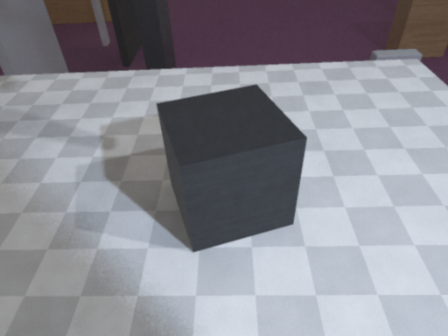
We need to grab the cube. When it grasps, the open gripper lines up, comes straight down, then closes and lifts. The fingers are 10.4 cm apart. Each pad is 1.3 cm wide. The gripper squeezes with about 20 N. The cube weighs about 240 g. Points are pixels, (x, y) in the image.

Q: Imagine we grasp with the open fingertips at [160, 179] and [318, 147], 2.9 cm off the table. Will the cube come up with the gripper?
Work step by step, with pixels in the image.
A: Way in: clear.
The fingers overlap it by 3.6 cm from their tips.
Width at the pads: 6.4 cm
Once gripped, the pads press on it head-on.
Weight: about 240 g
Center of mass: [226, 165], 0.3 cm horizontally from the middle of where it's gripped
The pads can hold that.
Answer: Yes
